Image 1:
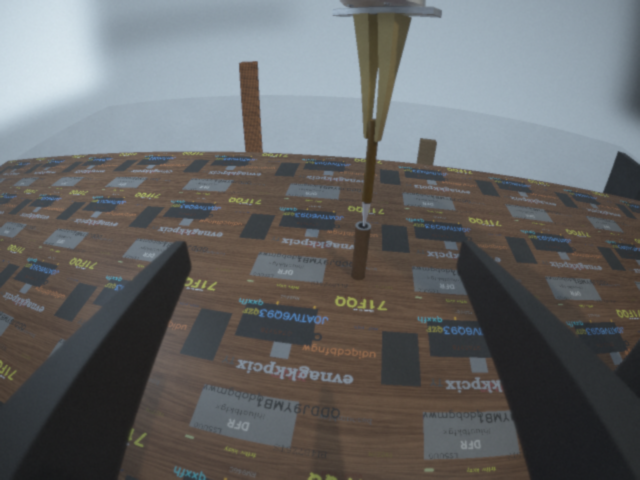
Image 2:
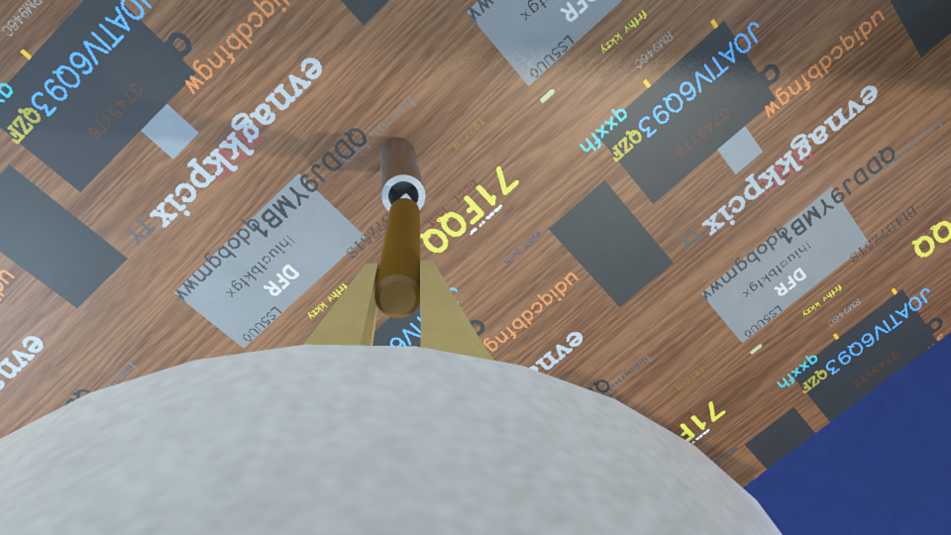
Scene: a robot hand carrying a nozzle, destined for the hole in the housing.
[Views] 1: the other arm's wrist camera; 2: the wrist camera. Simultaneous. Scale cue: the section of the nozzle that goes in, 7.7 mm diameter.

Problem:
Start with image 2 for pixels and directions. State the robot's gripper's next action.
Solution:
Tilt the nozzle's rear end 2.6 degrees right and 4.7 degrees away from the camera, pivoting on its leading end. Move the nozzle 0.8 mm left. Then guide it straight in.
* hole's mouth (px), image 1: (363, 225)
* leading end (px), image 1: (364, 225)
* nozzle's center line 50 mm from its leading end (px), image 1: (369, 173)
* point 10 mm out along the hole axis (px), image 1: (364, 216)
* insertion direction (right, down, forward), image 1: [-0.02, 0.81, 0.59]
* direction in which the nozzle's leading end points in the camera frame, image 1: [-0.04, 0.86, 0.52]
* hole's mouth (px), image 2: (403, 196)
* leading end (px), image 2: (406, 196)
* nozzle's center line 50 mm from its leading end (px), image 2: (402, 235)
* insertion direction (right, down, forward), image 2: [-0.13, -0.37, 0.92]
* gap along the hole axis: 0.2 mm
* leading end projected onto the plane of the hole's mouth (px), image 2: (405, 195)
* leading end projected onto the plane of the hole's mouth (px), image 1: (363, 226)
